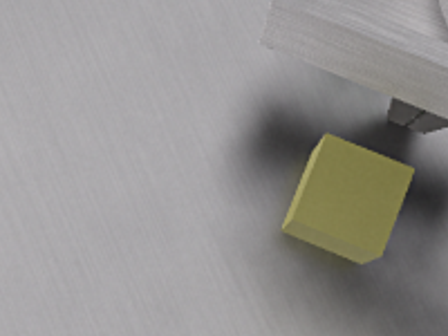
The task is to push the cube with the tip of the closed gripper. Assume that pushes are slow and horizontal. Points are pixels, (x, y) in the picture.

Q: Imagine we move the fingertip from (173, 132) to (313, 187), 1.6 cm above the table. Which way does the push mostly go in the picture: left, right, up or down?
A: right

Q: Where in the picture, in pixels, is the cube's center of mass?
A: (344, 201)

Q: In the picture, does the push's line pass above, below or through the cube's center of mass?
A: Through it

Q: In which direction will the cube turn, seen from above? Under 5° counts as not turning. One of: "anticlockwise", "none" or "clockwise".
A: none
